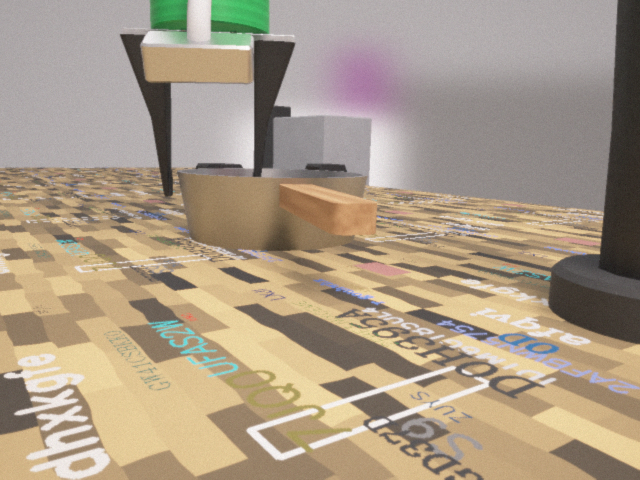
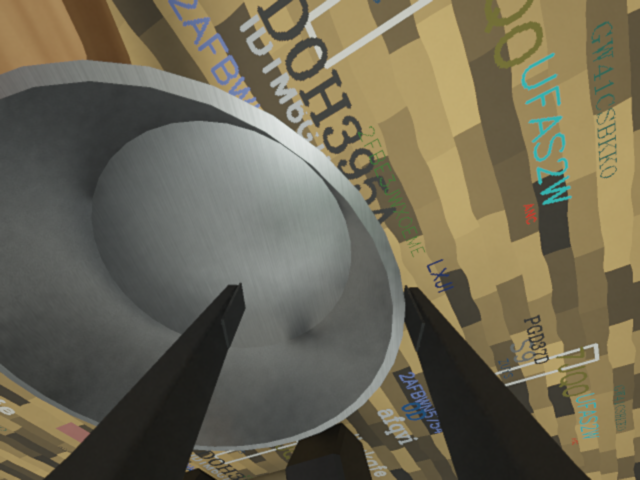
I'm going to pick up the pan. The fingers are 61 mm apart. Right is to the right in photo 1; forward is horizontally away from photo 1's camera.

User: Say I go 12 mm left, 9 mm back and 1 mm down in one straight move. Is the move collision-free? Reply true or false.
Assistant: true
